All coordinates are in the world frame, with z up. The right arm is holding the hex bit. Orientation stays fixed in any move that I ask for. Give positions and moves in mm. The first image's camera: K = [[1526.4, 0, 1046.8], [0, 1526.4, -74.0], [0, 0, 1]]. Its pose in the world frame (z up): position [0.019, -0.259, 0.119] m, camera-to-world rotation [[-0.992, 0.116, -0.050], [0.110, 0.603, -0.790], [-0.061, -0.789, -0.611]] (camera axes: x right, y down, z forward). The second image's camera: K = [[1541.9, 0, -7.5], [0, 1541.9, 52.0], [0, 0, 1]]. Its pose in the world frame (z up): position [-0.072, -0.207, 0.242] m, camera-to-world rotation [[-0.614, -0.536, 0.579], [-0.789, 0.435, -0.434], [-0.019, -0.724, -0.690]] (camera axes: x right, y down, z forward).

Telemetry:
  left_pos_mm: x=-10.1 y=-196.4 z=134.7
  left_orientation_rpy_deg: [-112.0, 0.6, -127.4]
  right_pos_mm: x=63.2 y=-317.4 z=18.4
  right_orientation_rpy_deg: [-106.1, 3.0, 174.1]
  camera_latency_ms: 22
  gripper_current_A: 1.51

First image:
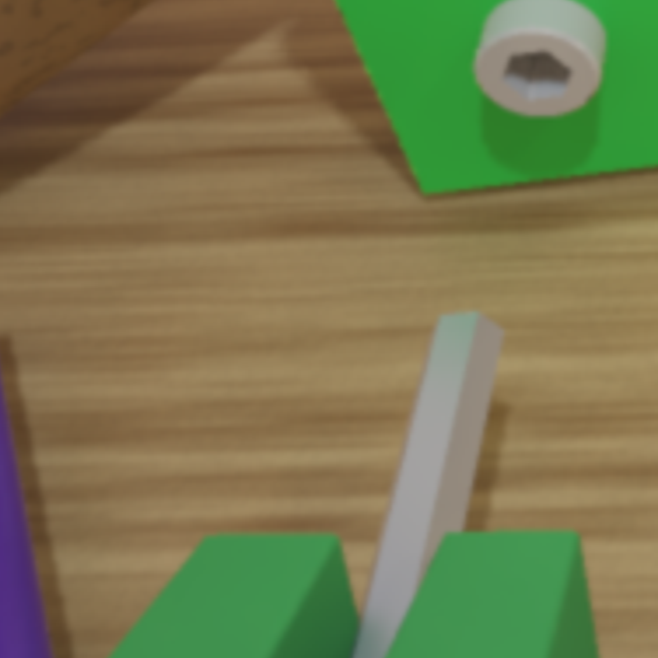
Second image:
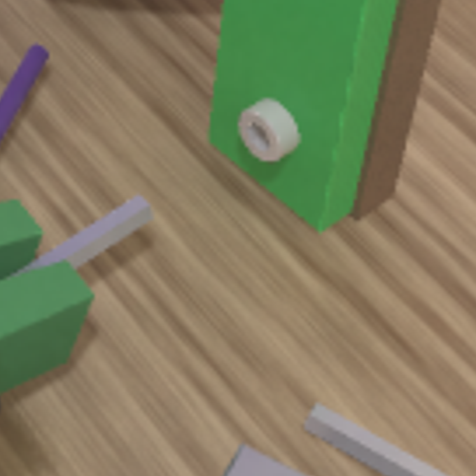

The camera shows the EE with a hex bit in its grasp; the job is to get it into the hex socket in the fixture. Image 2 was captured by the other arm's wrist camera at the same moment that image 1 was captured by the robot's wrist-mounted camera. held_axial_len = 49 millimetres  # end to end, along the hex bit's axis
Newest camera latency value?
22 ms
